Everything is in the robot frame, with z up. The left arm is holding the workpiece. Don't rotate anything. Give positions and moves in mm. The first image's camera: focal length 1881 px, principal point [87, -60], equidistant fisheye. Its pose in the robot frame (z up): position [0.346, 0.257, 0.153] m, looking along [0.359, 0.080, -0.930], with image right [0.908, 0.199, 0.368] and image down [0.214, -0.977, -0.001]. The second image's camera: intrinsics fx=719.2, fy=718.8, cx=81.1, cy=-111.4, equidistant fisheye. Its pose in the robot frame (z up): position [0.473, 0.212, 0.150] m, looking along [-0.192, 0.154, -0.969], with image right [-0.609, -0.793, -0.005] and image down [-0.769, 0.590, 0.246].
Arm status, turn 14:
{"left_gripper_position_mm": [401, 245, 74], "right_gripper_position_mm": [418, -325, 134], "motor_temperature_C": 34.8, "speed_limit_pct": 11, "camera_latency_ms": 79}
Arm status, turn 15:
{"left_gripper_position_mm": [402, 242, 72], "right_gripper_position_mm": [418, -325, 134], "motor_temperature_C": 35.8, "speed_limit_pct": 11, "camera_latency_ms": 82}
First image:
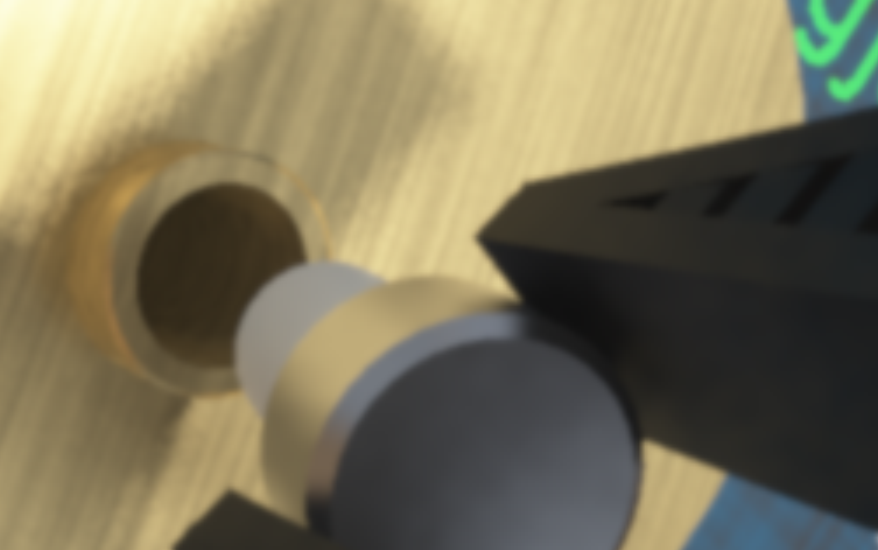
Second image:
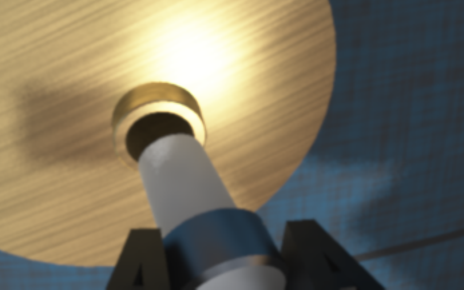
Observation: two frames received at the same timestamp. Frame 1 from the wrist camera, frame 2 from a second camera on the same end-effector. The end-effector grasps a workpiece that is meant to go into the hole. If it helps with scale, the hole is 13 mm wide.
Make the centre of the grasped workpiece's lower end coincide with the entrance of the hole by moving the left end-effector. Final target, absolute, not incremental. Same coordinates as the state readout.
[400, 245, 61]
